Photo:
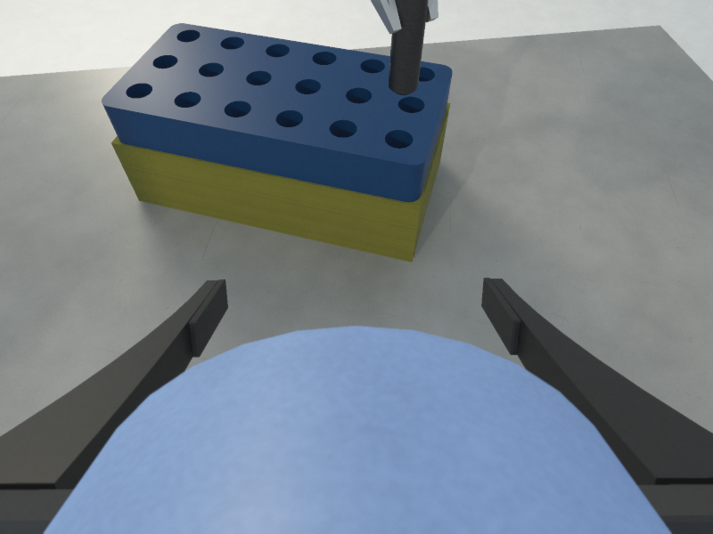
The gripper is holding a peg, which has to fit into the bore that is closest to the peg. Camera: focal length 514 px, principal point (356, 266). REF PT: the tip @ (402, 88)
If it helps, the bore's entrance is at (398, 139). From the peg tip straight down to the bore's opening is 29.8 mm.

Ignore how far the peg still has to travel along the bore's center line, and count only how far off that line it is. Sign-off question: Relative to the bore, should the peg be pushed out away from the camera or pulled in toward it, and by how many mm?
In toward the camera, 3.8 mm

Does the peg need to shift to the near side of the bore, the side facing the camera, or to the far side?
near

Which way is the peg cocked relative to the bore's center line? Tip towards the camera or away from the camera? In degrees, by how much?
Away, 1°

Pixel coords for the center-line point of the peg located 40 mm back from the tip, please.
(409, 12)

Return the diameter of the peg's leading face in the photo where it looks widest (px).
22 px

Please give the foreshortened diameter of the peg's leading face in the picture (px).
13 px

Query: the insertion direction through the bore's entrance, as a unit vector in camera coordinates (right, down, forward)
[0.00, 0.59, 0.80]

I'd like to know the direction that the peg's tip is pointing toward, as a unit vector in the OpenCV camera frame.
[-0.01, 0.59, 0.81]

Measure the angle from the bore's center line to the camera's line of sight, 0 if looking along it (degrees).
51°

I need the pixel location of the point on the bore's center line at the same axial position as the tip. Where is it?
(402, 92)

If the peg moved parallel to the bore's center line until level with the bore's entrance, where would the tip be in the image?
(398, 134)
